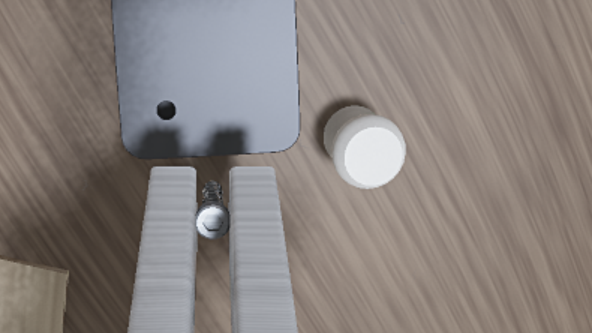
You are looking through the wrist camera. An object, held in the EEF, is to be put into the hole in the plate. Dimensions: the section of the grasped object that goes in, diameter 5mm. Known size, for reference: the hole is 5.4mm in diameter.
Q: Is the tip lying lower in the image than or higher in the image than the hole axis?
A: lower
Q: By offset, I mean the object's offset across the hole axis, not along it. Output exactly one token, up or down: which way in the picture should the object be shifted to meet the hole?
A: up
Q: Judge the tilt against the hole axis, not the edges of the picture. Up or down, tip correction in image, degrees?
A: Up 4°
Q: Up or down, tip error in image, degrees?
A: Down 4°
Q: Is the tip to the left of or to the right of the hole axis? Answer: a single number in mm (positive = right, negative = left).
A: 12
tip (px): (212, 189)
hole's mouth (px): (166, 110)
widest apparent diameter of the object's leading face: 18 px
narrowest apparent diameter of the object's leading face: 18 px
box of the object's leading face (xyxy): [203, 180, 221, 198]
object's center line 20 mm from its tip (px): (212, 210)
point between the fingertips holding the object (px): (212, 202)
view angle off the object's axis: 14°
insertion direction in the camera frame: [0.00, -0.13, 0.99]
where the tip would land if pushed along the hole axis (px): (212, 181)
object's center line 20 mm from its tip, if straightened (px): (212, 216)
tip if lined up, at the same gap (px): (164, 115)
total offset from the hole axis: 23 mm
